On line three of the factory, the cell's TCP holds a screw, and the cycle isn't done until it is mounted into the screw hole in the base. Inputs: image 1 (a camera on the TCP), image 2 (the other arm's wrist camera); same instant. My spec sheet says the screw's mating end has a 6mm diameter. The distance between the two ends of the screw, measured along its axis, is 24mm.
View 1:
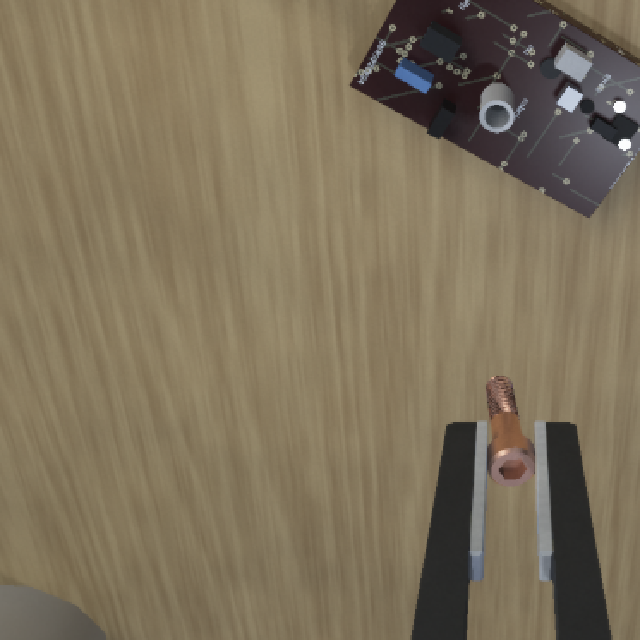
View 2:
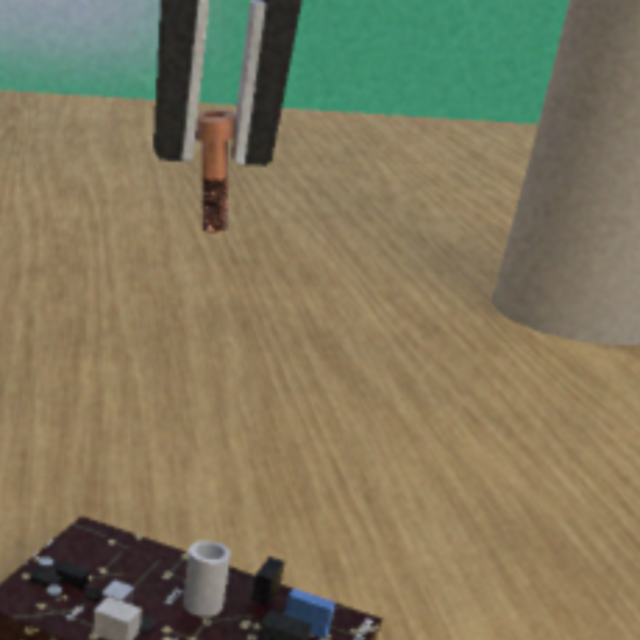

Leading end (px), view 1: x=498, y=386
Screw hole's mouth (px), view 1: x=496, y=116
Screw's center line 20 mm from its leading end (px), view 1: x=510, y=454
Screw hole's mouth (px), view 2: x=210, y=551
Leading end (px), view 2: x=214, y=229
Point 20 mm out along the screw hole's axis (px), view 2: x=220, y=473
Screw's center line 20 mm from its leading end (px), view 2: x=214, y=134
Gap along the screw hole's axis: 60.7 mm
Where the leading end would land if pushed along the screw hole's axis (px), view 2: x=186, y=469
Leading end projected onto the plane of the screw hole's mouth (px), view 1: x=501, y=243
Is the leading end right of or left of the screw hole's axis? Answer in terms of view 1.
Right
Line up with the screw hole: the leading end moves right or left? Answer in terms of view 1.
Left
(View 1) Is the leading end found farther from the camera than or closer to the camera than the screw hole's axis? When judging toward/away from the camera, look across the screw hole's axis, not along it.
Farther
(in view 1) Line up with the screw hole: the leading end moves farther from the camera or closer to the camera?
Closer
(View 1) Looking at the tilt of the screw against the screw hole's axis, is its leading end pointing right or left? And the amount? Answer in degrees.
Left, 7°
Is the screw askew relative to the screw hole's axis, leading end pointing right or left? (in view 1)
Left
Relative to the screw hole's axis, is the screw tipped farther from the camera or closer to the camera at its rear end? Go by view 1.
Closer
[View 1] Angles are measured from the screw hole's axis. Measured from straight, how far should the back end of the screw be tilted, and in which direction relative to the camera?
2°, away from the camera
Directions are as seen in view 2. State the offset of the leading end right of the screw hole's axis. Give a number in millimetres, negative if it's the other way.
-8.0
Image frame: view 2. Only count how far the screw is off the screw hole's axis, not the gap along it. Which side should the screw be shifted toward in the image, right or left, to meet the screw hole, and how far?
Right, 8.0 mm
